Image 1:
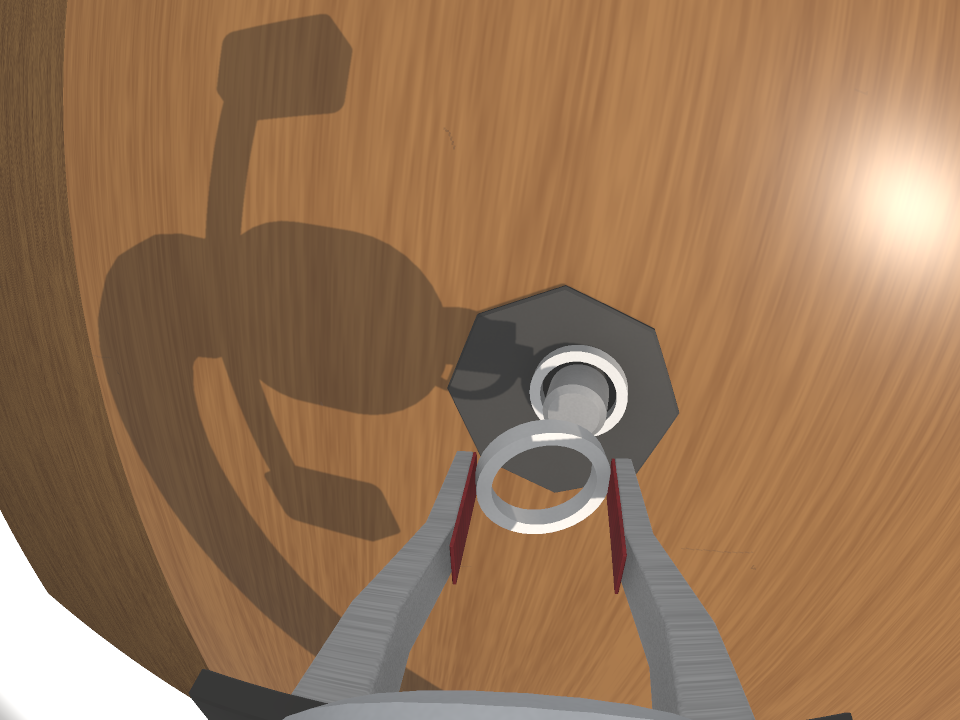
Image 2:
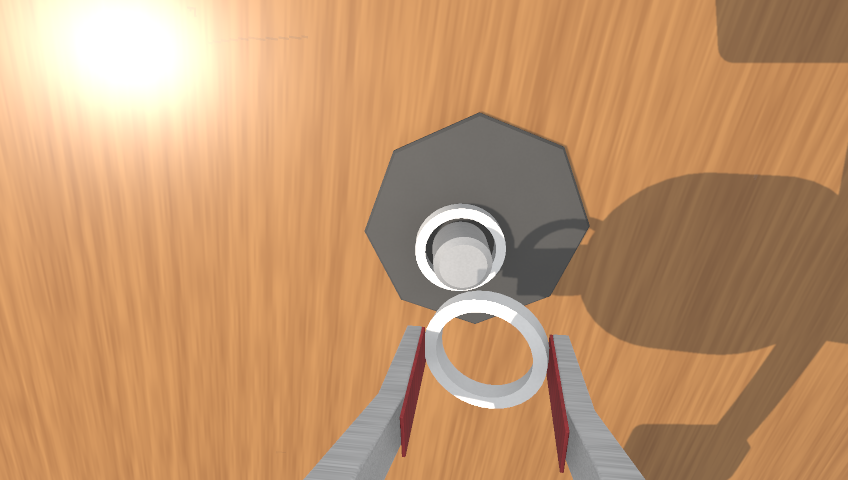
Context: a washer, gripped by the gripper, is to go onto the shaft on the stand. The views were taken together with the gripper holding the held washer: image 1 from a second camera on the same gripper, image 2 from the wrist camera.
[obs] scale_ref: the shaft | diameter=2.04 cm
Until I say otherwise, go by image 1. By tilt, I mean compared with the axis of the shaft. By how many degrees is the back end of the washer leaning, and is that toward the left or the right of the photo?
19°, toward the right.
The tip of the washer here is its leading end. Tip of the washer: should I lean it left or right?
Right.
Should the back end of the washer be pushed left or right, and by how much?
Left, 19°
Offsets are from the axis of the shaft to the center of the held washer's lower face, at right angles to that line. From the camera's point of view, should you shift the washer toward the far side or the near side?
The far side
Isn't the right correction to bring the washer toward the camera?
No
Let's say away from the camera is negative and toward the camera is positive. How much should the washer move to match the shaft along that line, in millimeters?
-4.7 mm
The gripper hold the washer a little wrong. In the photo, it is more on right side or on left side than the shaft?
Left side
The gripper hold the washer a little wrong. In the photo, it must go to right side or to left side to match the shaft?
Right side
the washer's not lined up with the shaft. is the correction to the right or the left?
to the right
